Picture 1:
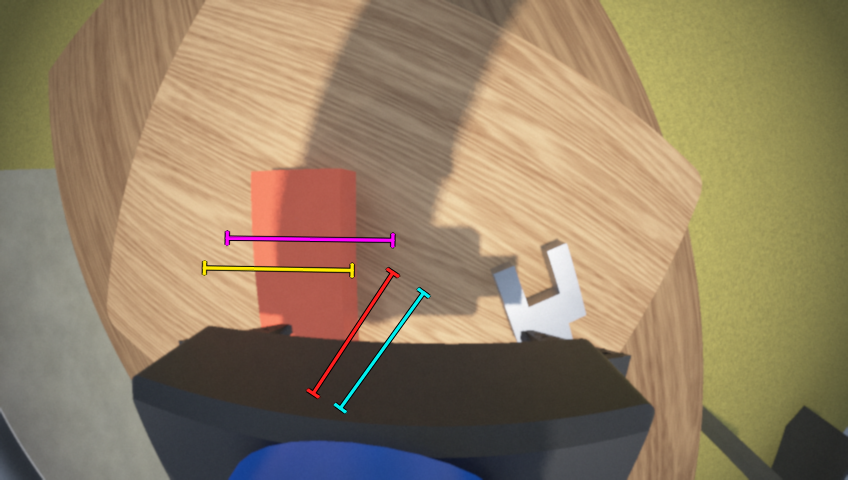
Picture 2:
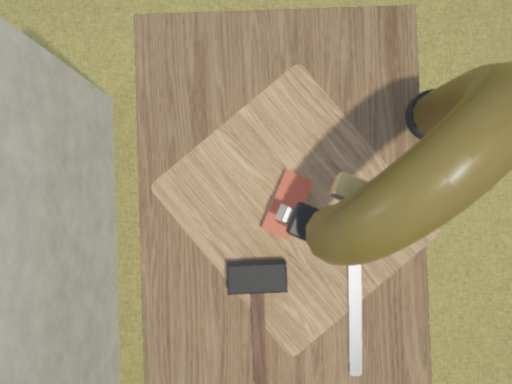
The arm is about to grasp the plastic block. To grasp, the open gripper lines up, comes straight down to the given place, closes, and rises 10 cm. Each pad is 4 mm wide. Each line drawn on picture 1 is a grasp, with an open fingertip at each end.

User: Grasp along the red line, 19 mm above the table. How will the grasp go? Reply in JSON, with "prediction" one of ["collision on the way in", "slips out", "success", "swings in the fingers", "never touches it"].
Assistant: {"prediction": "slips out"}
